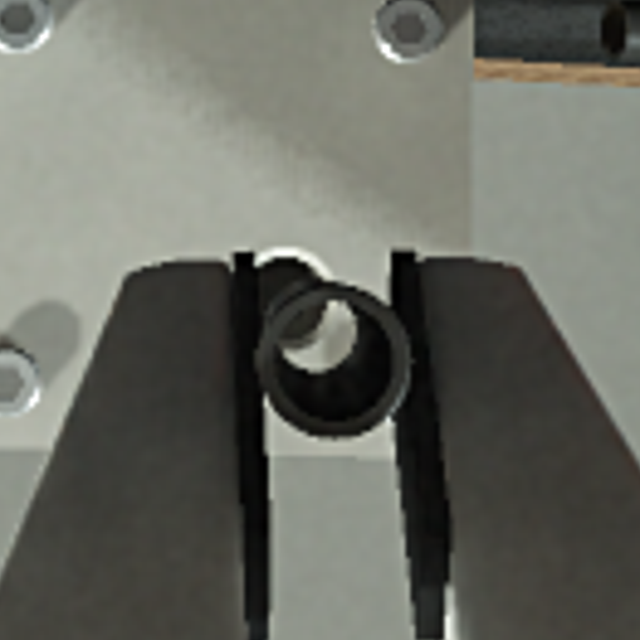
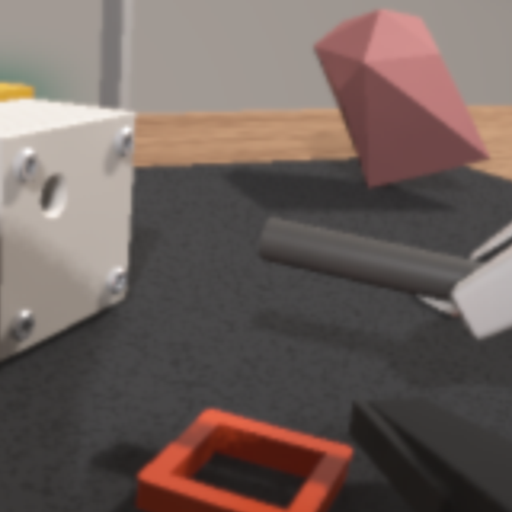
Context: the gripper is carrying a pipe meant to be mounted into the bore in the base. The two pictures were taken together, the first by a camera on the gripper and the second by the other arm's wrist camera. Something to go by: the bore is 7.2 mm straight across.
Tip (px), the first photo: (315, 330)
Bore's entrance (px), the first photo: (285, 299)
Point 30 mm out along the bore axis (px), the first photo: (304, 320)
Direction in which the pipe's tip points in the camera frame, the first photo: [0.04, 0.16, 0.99]
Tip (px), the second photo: (267, 238)
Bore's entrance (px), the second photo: (54, 195)
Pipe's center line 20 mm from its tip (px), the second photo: (385, 265)
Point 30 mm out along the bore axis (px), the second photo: (198, 224)
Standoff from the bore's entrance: 42.6 mm
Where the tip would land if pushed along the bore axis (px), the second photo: (54, 195)
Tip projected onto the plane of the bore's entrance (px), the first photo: (286, 298)
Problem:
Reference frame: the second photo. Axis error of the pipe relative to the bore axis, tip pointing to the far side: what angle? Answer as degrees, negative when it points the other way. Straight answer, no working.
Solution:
-3
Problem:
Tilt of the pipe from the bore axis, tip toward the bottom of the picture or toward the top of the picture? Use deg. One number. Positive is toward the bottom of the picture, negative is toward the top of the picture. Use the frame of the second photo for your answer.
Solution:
-1
